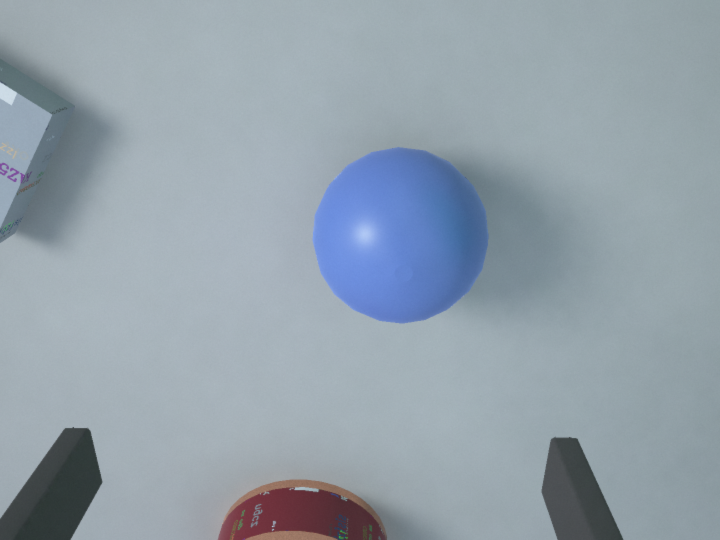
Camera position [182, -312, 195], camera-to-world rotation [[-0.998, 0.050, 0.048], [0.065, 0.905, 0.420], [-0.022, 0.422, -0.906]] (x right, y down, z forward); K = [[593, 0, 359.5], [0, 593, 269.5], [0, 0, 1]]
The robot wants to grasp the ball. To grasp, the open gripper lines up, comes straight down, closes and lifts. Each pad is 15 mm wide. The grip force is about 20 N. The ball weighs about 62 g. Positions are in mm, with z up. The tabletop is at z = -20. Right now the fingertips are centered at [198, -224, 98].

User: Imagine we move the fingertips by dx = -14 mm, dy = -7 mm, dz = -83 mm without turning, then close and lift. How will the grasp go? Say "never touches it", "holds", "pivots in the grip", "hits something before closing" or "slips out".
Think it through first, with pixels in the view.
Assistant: Open fingertips: [239, 260] and [522, 264]
Their height above the table: 35 mm
Way in: clear.
The fingers overlap it by 23 mm from their tips.
Width at the pads: 56 mm
Once gripped, the pads press on it about 10° from head-on.
Weight: about 62 g
Center of mass: [399, 236], 7 mm horizontally from the middle of where it's gripped
The pads can hold that.
Answer: holds

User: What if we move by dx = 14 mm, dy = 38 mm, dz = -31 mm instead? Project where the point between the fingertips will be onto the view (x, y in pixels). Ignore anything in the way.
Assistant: [294, 484]
